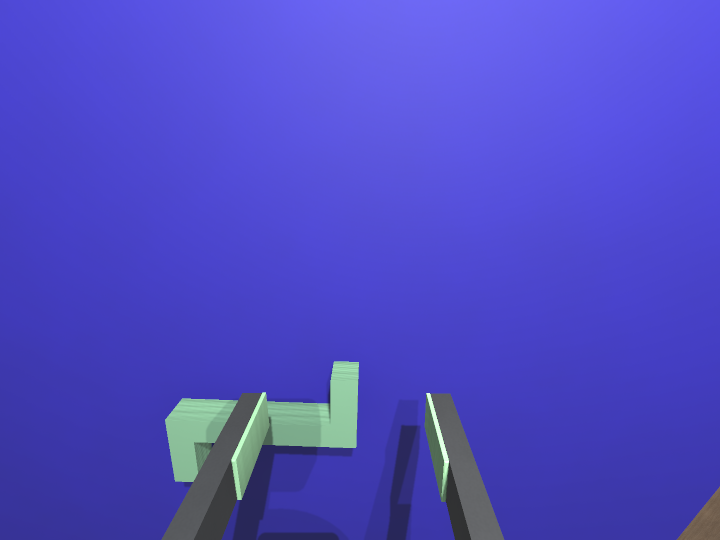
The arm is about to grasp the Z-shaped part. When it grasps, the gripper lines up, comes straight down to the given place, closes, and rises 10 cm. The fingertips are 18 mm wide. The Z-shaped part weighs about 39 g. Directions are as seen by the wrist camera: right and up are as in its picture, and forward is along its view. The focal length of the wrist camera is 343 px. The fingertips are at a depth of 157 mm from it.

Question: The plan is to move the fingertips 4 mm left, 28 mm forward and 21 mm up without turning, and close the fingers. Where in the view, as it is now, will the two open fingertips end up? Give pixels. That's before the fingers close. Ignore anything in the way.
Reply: (275, 350) and (408, 350)

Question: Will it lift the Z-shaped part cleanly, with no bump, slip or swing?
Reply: No.
